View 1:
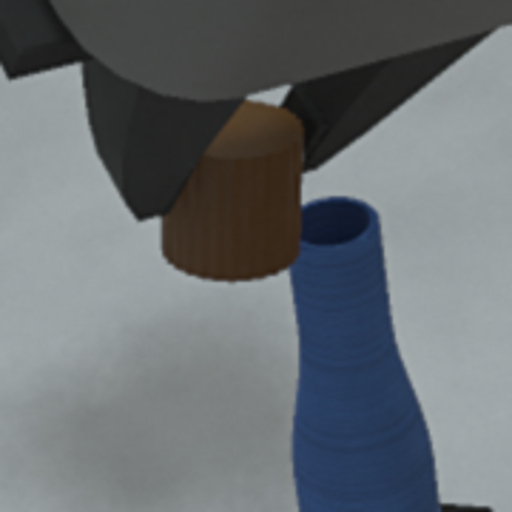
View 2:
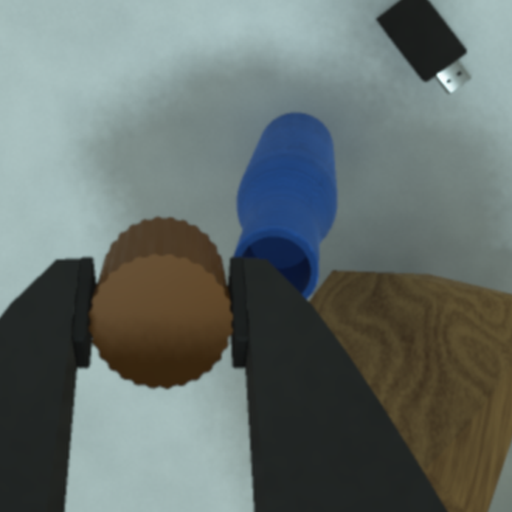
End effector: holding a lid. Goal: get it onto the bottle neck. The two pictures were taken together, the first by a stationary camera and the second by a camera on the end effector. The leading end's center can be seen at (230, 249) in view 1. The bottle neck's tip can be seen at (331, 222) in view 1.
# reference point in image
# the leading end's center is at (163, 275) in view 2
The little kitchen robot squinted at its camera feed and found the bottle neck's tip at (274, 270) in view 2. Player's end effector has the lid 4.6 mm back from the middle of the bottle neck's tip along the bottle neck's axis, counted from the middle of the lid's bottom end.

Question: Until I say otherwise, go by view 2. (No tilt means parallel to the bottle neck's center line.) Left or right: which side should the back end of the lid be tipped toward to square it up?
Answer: Left
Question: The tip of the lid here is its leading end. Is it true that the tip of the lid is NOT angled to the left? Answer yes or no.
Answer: no
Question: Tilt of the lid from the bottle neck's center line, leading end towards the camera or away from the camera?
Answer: Away
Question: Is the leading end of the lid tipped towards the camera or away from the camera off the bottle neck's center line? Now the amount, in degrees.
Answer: 4.2° away
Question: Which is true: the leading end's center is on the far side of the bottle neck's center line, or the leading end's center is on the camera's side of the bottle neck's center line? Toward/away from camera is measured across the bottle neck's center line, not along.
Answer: Far side
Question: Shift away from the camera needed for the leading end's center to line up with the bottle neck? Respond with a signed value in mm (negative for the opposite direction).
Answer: -6.3
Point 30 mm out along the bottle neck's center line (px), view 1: (308, 52)
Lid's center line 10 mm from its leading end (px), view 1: (231, 187)
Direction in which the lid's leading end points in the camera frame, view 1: [-0.01, 0.93, 0.36]
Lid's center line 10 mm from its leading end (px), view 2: (162, 297)
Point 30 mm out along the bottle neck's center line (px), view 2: (260, 349)
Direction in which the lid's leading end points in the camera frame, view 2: [0.00, -0.20, 0.98]
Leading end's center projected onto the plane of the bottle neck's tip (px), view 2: (168, 266)
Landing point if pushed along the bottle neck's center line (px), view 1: (234, 274)
